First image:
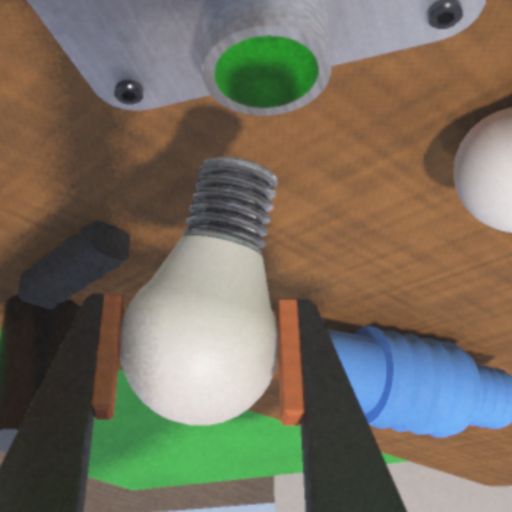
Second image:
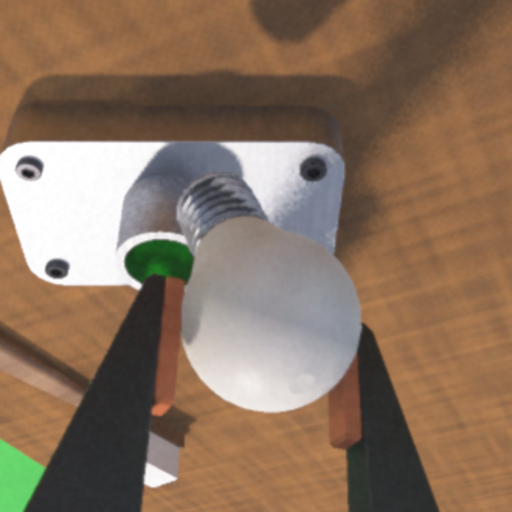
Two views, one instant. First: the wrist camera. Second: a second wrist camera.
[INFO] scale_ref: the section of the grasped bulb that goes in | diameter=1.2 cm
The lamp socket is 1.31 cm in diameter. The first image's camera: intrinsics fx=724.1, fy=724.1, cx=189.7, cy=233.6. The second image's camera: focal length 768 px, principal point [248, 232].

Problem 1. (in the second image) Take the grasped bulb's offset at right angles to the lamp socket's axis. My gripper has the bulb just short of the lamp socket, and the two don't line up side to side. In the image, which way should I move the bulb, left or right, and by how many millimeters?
Left, 7 mm

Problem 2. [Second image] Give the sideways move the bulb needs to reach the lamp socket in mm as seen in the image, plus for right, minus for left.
-7 mm

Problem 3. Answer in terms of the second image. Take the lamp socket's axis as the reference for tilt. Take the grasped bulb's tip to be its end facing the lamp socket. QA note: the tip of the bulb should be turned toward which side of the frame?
Right

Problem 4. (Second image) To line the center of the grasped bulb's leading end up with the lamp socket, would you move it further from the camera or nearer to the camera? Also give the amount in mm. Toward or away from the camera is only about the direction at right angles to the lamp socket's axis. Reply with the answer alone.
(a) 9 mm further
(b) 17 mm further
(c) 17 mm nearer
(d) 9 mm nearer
b

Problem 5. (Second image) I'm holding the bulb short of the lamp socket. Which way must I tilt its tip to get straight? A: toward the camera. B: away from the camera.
A

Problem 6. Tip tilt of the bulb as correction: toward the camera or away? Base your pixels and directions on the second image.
As correction, the tip should be tilted 12° toward the camera.
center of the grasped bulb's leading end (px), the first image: [239, 171]
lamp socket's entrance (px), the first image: [266, 74]
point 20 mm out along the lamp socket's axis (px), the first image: [269, 208]
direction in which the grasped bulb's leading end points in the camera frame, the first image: [0.24, -0.94, 0.24]
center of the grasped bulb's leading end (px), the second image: [214, 204]
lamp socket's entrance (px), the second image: [163, 265]
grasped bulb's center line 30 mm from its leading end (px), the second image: [282, 344]
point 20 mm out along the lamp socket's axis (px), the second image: [154, 369]
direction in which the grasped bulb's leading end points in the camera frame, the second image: [-0.30, -0.58, 0.76]
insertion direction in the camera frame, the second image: [-0.01, -0.74, 0.67]
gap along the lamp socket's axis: 2 mm
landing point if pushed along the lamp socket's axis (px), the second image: [214, 194]
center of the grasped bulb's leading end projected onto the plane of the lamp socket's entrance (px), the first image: [239, 160]

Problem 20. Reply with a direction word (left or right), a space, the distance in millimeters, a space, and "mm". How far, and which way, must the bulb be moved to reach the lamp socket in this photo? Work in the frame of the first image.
right 4 mm

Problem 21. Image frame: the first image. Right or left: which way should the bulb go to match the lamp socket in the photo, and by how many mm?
Right, 4 mm

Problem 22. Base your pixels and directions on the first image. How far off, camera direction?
18 mm too far from the camera.

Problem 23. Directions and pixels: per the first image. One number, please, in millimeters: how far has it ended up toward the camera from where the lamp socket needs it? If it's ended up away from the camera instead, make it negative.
-18 mm
